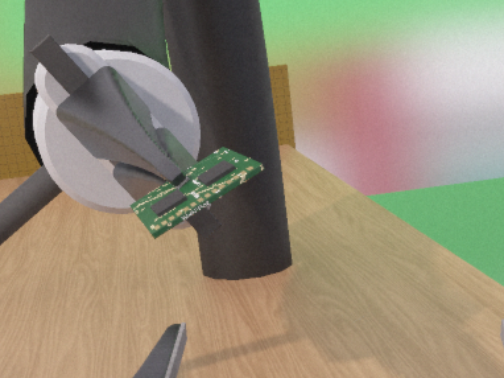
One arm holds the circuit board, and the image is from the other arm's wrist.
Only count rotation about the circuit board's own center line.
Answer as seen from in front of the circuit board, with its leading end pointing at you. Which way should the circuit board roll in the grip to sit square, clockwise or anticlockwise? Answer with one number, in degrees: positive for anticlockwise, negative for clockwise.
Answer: 10.3
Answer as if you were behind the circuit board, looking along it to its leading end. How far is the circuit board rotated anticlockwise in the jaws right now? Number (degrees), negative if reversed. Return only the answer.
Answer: 10.3
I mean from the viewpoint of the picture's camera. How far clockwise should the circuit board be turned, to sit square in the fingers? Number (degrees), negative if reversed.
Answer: -10.3
